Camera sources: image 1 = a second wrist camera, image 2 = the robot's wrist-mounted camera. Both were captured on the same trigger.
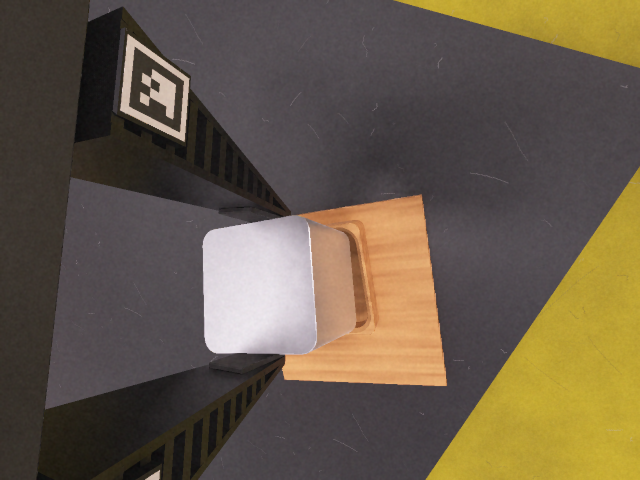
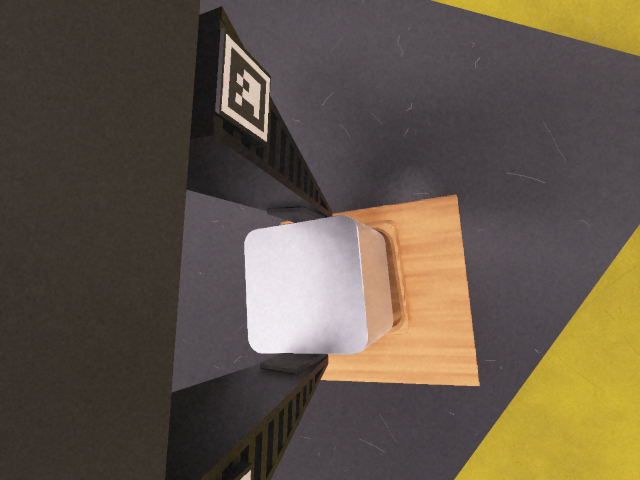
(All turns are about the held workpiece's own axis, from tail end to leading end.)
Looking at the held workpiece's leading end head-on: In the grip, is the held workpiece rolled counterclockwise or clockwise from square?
Clockwise

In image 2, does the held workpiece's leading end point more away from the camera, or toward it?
Away

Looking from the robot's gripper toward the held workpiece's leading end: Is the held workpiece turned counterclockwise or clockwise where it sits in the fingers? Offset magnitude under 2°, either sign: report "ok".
Counterclockwise

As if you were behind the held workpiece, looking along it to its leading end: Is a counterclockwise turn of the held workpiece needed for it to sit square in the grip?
No

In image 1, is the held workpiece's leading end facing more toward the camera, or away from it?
Away
